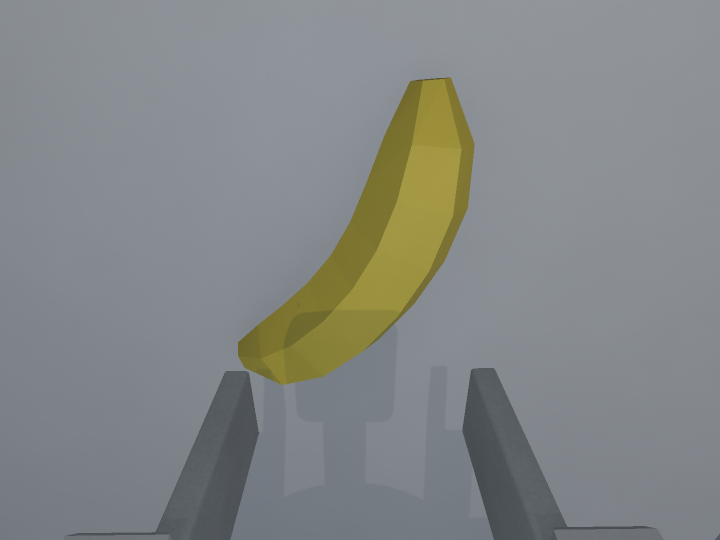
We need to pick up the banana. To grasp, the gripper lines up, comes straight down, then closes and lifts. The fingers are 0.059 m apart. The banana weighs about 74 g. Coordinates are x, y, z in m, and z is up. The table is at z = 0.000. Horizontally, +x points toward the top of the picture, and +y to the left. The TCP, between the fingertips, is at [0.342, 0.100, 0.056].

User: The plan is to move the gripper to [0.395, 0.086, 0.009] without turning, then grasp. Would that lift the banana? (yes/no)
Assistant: yes
